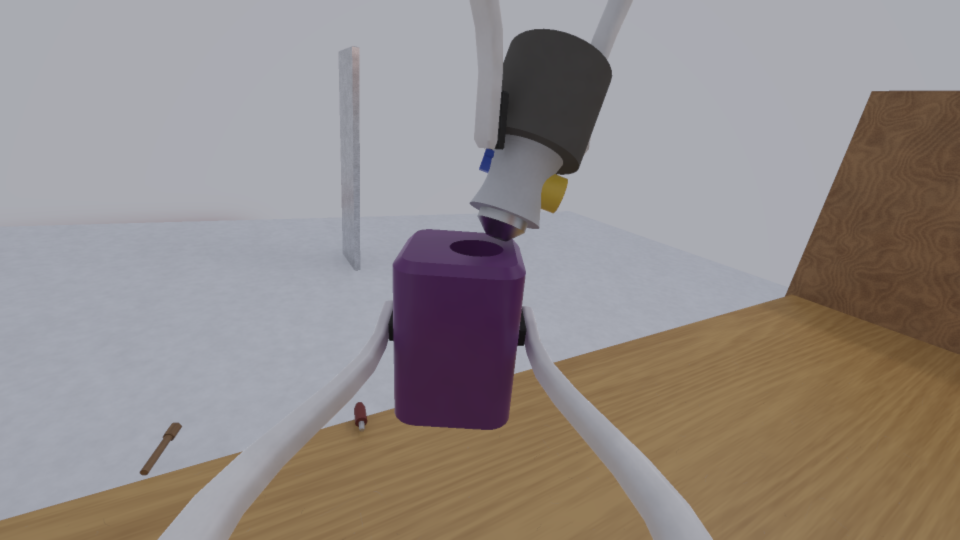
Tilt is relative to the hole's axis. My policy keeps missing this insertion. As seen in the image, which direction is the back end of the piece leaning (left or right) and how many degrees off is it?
Right, 16 degrees

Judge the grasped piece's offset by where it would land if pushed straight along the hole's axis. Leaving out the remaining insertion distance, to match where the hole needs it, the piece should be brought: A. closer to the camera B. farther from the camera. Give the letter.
A

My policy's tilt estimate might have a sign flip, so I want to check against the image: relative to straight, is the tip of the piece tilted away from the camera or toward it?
The tip is tilted toward the camera.

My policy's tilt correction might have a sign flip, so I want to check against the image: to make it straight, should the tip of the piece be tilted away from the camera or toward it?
The tip should be tilted away from the camera.

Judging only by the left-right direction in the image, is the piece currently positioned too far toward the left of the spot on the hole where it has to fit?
No
